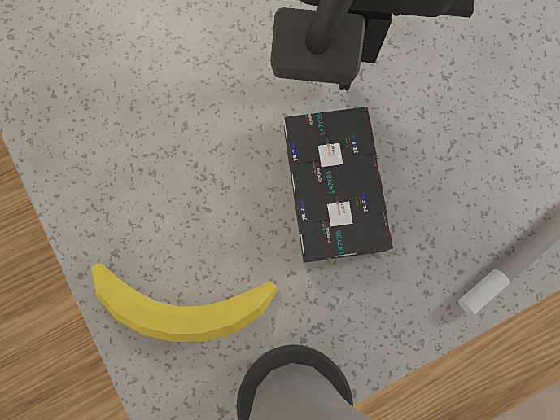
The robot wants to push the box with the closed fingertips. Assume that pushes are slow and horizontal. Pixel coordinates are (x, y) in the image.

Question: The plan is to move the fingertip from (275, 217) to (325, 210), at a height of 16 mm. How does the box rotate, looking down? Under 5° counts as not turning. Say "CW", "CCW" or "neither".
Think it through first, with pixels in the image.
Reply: In the image, it goes mostly right.
The center of mass is at (335, 184).
The push's line passes below the center of mass.
Pushing right, below the center of mass, turns it counterclockwise.
Answer: CCW
